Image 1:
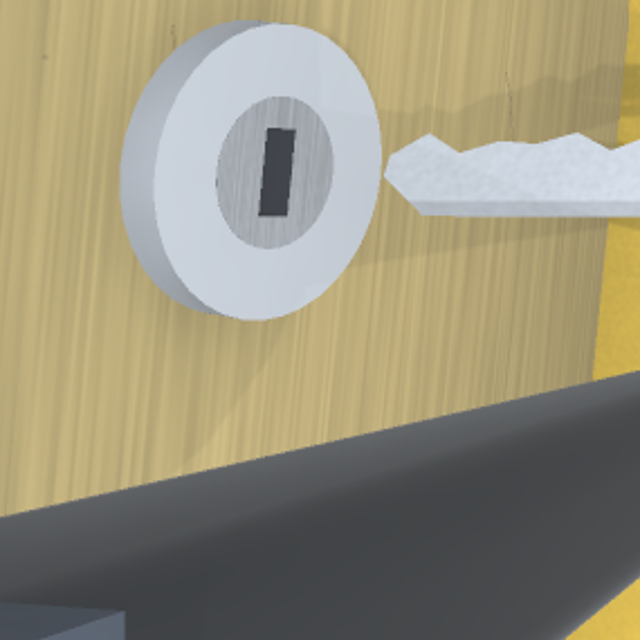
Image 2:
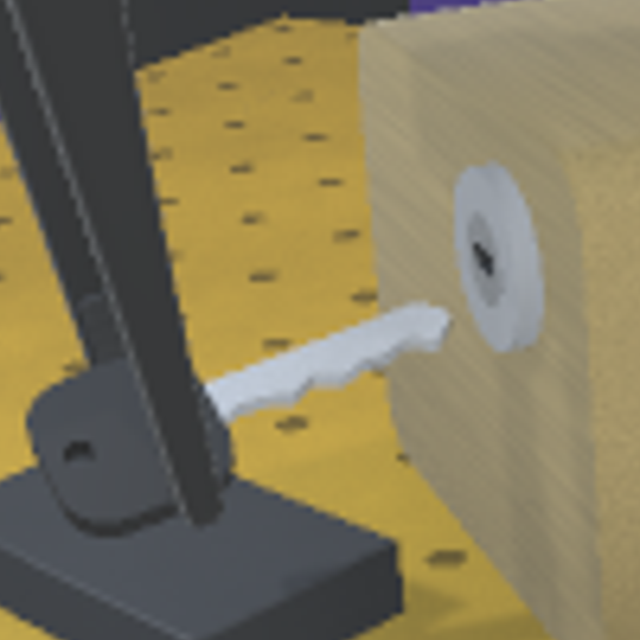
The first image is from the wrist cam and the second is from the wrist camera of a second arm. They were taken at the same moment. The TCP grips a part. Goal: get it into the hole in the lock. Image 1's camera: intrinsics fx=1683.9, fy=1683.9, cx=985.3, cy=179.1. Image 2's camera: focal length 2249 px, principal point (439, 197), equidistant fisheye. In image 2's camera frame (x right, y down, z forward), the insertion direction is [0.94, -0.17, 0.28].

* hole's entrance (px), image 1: (277, 172)
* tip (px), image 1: (394, 173)
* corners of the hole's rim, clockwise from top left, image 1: (266, 127), (295, 129), (287, 216), (257, 217)
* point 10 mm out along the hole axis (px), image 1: (372, 186)
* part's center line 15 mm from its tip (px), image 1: (555, 173)
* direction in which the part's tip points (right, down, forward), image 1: [-0.97, 0.00, 0.23]
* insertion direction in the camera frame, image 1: [-0.93, -0.11, 0.36]
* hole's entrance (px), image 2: (484, 260)
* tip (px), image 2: (446, 319)
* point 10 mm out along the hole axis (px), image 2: (412, 273)
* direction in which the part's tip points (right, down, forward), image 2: [0.88, -0.33, 0.34]
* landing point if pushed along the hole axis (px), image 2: (489, 310)
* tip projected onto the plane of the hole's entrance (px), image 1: (338, 165)

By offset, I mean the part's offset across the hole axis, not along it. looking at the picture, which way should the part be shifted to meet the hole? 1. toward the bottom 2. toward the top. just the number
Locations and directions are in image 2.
2

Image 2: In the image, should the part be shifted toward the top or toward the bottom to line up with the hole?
Toward the top

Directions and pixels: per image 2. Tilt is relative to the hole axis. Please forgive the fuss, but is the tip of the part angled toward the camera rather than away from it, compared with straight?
No

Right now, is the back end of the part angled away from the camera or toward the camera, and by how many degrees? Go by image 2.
Toward the camera, 3 degrees

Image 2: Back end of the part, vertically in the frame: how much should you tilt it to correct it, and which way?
10°, up

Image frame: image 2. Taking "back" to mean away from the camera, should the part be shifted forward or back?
forward

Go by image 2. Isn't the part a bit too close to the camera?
No

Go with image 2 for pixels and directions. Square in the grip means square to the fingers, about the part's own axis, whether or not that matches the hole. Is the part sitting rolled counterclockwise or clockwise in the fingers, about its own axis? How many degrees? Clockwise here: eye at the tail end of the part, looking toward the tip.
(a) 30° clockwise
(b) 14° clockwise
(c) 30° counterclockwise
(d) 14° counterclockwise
a

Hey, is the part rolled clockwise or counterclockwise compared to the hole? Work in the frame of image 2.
clockwise

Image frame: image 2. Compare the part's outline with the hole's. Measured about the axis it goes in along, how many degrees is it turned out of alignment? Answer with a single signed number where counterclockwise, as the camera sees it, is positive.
-30 degrees
